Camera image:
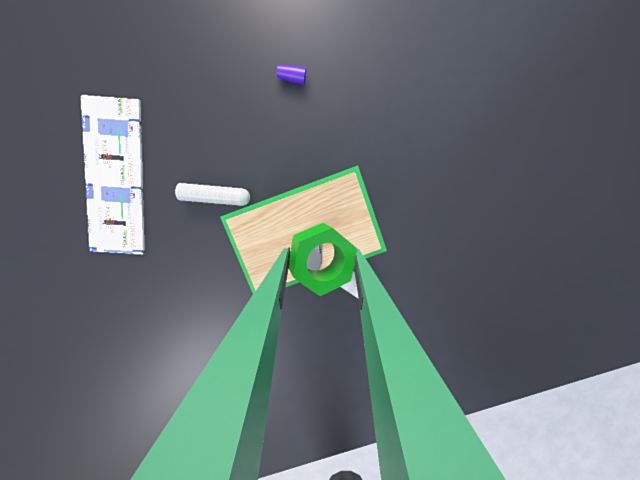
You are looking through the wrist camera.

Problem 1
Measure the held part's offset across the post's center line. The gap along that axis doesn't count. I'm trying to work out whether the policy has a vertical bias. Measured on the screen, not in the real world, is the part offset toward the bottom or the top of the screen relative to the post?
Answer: Top
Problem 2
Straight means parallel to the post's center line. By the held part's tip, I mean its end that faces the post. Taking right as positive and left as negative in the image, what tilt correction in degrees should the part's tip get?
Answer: 16.5°
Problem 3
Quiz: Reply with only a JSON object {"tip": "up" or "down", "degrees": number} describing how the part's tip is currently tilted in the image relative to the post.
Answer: {"tip": "up", "degrees": 3.4}
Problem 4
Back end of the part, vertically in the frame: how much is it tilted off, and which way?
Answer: 3.4°, down
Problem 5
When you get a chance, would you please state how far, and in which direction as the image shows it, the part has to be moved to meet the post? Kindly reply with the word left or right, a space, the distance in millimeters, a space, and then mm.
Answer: left 7 mm
